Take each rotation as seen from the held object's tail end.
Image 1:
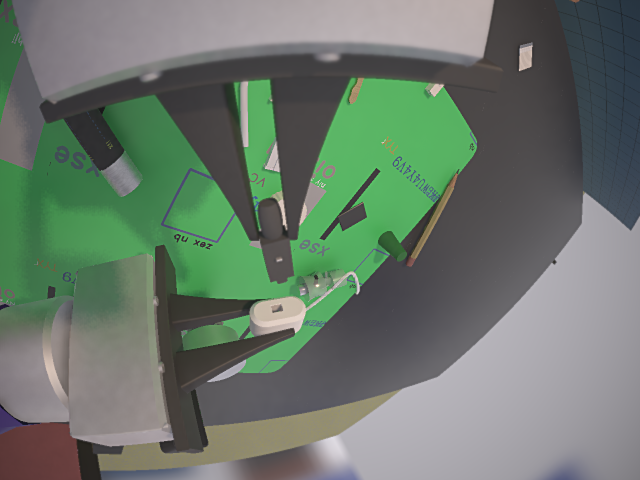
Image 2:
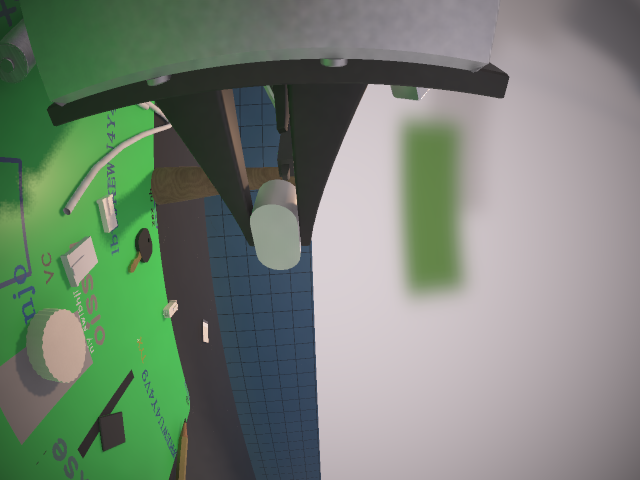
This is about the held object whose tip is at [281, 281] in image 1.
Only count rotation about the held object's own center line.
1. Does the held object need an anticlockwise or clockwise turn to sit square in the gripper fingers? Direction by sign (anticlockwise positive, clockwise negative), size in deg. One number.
-18
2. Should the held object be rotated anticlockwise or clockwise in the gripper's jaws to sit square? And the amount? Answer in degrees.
18° clockwise
